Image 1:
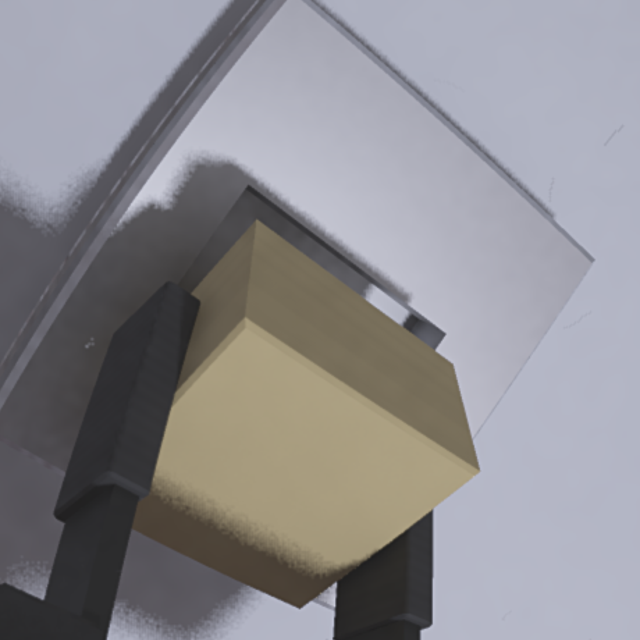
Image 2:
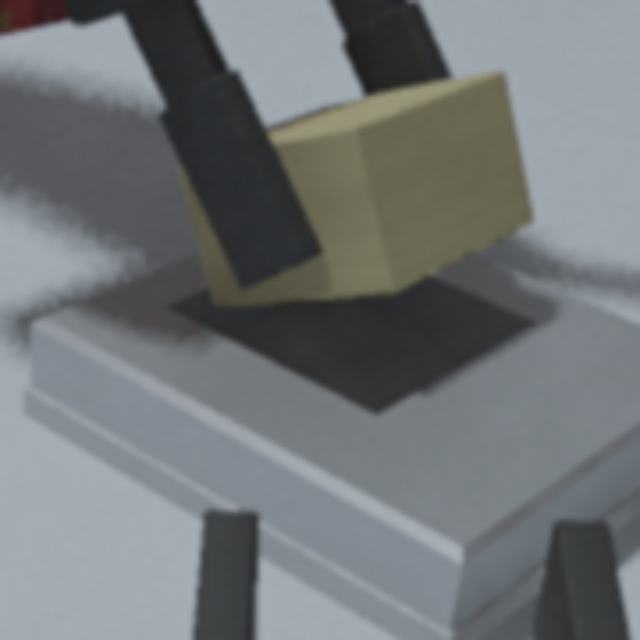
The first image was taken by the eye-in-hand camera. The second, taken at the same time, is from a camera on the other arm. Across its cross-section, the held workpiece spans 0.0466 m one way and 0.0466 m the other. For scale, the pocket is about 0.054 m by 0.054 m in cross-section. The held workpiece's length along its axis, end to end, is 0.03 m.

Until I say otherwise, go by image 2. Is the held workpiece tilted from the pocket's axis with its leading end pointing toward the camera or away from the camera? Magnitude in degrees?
toward, 16 degrees
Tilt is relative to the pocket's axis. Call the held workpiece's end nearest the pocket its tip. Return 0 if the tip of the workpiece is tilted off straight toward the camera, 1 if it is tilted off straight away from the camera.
0
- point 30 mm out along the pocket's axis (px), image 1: (322, 424)
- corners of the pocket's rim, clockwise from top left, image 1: (248, 184), (446, 333), (306, 536), (90, 418)
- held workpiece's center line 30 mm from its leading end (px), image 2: (338, 116)
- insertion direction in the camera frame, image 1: [-0.45, -0.24, 0.86]
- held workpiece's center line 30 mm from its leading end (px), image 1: (275, 491)
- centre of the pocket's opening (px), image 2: (353, 314)
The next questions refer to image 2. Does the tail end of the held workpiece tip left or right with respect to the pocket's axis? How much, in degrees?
left, 21 degrees
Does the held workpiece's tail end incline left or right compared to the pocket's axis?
left
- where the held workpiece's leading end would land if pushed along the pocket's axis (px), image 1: (265, 360)
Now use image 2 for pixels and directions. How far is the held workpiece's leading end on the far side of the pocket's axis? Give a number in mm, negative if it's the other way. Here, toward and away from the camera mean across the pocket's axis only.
2
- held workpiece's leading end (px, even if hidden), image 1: (278, 375)
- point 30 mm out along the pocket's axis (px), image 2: (372, 175)
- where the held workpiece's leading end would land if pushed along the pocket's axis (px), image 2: (367, 311)
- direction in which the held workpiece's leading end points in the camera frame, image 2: [0.26, 0.92, 0.31]
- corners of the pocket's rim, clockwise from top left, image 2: (164, 307), (333, 232), (537, 322), (377, 416)
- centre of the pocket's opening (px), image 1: (276, 374)
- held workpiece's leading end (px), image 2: (374, 266)
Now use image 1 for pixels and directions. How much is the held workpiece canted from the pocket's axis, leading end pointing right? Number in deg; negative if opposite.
16
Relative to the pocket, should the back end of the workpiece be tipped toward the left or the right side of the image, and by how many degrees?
Toward the right side, 16 degrees
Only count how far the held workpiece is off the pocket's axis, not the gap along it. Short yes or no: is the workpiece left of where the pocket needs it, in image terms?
Yes
